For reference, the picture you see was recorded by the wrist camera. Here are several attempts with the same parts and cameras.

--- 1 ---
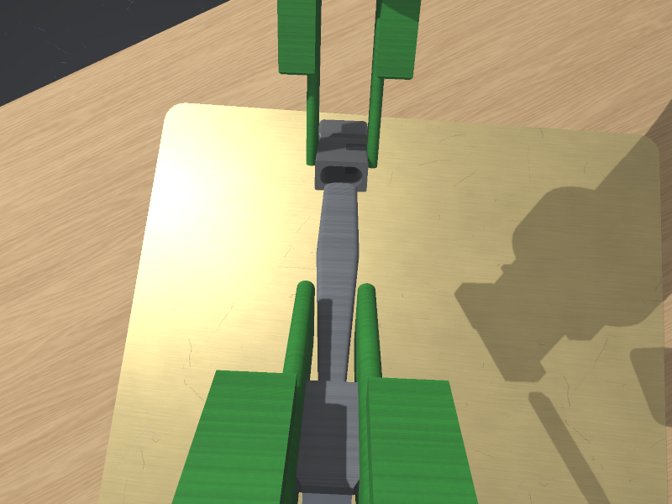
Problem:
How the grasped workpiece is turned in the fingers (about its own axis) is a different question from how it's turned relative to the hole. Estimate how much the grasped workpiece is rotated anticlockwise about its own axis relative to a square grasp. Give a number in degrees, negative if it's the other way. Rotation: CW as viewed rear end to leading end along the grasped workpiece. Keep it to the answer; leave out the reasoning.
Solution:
0
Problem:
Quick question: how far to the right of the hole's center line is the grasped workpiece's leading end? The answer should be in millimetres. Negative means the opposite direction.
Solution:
0
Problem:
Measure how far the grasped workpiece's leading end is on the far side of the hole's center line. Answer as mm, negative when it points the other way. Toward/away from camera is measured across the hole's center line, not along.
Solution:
0

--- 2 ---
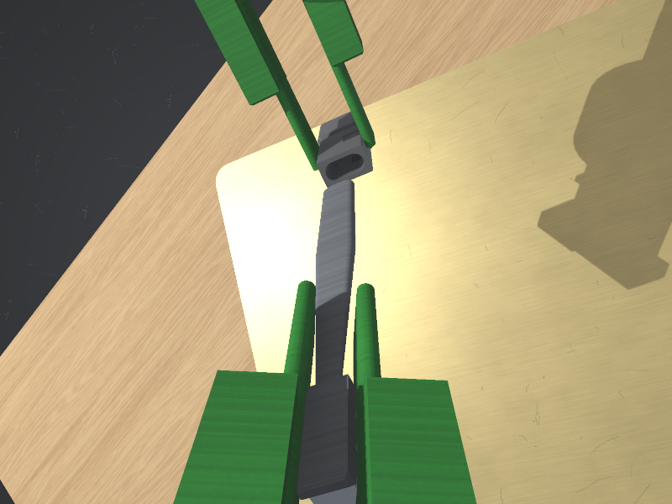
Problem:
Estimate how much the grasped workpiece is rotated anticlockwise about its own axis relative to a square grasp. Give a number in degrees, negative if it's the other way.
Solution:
+26
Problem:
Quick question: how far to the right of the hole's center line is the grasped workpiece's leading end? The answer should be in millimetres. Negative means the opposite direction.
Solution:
-2
